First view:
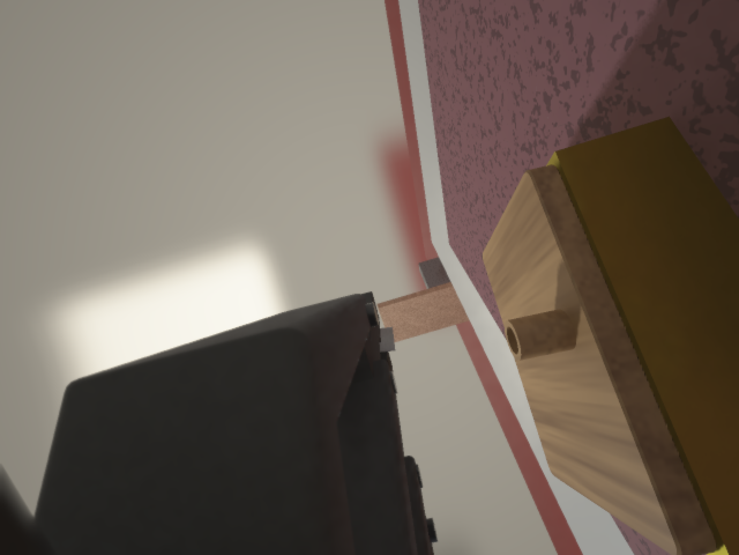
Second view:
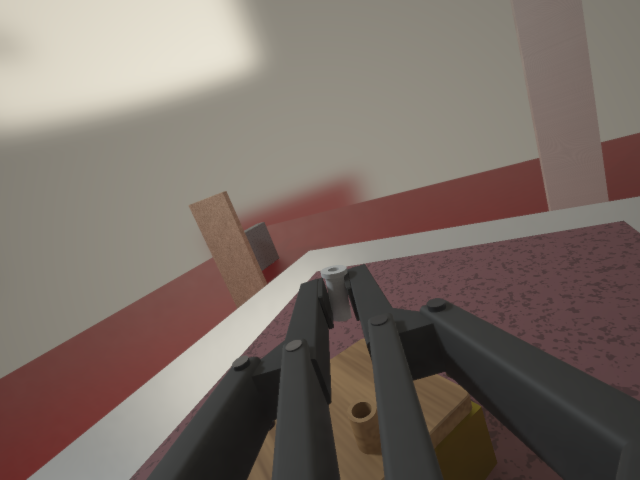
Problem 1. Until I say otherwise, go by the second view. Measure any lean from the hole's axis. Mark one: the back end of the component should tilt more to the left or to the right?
left

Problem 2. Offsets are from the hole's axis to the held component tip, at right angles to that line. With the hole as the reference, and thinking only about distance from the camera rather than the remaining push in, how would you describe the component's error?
Further from the camera than the target

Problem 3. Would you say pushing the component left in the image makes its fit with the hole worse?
No

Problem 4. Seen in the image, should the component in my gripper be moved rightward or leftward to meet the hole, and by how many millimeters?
Leftward, 3.9 mm

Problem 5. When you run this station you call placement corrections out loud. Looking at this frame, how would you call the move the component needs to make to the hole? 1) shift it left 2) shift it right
1
